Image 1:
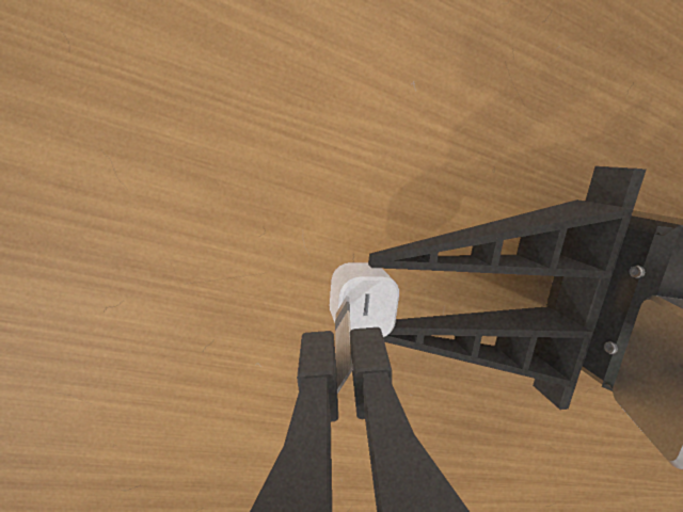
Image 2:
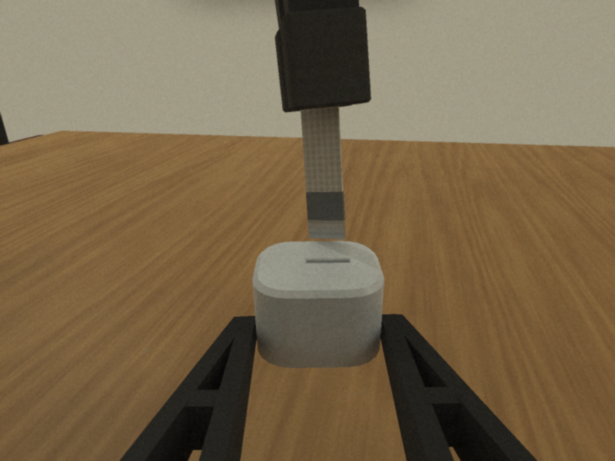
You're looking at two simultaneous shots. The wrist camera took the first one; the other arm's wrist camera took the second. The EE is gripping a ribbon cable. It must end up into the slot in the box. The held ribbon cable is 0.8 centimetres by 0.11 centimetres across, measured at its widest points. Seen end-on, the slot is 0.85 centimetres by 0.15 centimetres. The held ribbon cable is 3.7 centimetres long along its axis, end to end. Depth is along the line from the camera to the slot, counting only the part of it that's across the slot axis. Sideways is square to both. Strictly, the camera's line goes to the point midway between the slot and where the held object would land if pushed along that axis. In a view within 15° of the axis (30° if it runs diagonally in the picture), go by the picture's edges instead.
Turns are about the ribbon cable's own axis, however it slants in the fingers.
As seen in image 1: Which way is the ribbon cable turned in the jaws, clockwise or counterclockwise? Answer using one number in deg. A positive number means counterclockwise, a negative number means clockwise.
-31

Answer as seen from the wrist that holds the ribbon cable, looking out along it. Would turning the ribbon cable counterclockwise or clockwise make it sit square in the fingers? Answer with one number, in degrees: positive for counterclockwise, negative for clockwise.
31

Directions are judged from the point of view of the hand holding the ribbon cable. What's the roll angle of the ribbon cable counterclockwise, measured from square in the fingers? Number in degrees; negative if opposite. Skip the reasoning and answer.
-31

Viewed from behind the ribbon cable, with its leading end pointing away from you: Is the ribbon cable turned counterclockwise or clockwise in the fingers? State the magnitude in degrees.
31° clockwise
